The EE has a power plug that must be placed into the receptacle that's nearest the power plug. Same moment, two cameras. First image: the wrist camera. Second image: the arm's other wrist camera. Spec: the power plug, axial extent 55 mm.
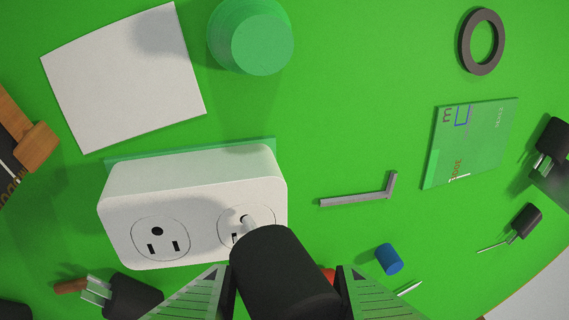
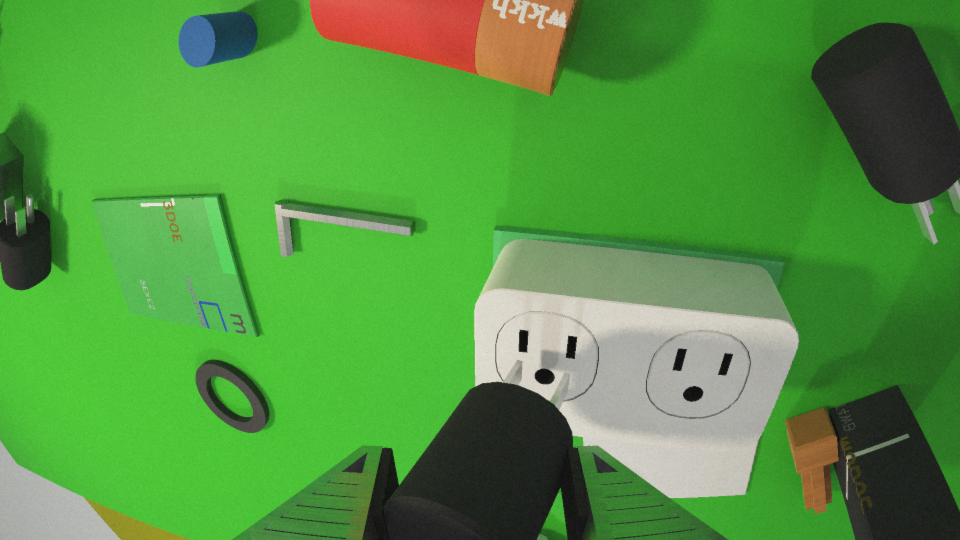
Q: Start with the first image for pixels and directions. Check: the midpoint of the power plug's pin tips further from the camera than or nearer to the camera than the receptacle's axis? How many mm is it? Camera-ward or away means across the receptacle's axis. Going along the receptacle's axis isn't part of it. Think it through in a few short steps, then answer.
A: The first image: tip at (247, 228), receptacle at (246, 228)
The second image: tip at (541, 389), receptacle at (546, 359)
Let g be the gap along the axis, d the offset away from the first image's camera, and s the offset to the right in the first image
s ≈ 0.3 mm
In the first image it looks 0.2 mm out along the axis: 0.69 g + 0.72 d = 0.2
In the second image it looks 8.0 mm out along the axis: 0.62 g - 0.77 d + 0.14 s = 8.0
Solving: g = 6.0 mm, d = -5.5 mm
So: Nearer, 5.5 mm
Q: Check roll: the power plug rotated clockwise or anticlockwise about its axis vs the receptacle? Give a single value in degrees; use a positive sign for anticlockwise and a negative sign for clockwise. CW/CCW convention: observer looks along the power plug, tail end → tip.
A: -1
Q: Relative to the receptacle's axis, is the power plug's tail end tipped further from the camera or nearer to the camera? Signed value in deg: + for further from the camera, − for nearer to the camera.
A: 0
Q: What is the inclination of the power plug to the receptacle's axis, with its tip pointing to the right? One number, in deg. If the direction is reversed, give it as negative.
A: -11
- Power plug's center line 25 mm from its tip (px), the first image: (269, 268)
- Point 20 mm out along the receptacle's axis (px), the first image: (254, 260)
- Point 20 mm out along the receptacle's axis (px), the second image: (534, 410)
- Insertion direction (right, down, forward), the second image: [0.24, -0.46, 0.86]
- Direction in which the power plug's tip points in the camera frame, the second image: [0.42, -0.44, 0.79]
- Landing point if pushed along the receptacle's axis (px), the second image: (544, 375)
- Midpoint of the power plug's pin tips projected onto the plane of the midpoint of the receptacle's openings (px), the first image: (245, 220)
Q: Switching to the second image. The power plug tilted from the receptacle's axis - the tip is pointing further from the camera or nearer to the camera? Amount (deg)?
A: Nearer, 2 degrees
